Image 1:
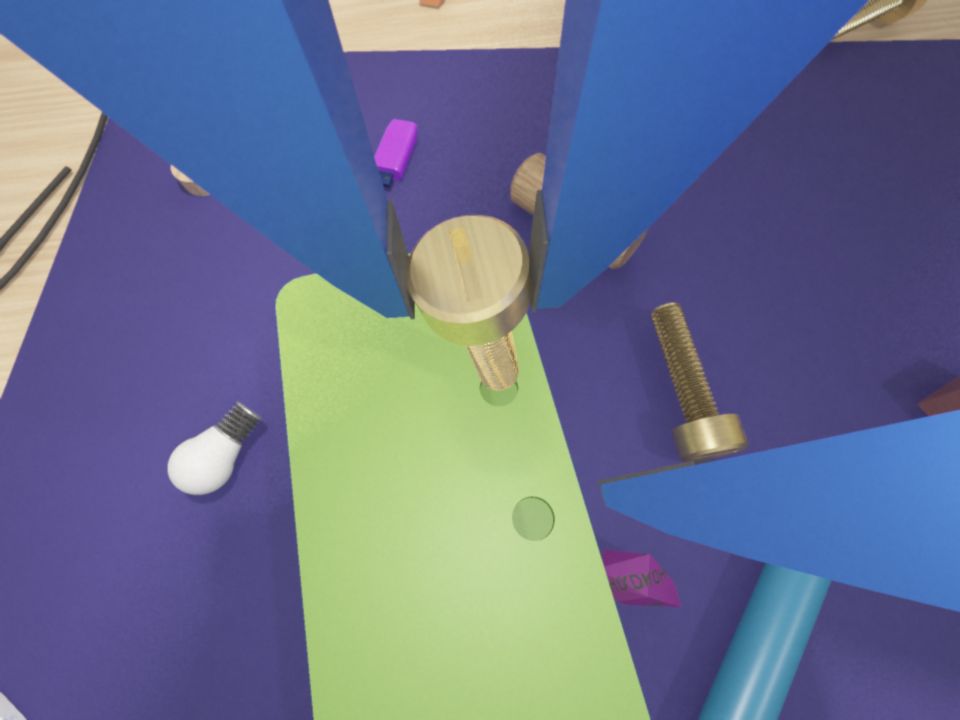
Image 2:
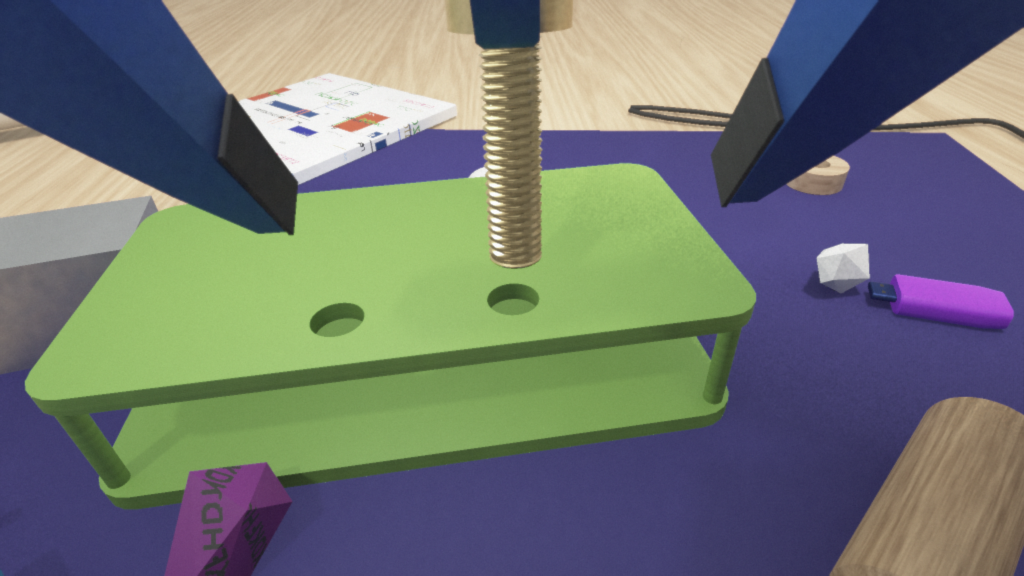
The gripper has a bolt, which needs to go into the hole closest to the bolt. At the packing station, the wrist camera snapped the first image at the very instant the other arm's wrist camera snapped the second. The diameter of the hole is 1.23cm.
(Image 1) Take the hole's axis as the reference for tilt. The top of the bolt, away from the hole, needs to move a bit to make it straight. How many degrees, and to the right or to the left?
7° to the right
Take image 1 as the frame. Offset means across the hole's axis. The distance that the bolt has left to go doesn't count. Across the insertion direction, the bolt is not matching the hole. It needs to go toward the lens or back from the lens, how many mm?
Toward the lens, 0.9 mm.
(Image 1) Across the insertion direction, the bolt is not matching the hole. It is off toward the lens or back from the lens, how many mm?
Back from the lens, 0.9 mm.
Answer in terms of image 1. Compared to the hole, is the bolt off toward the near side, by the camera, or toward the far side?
Toward the far side, 0.9 mm.
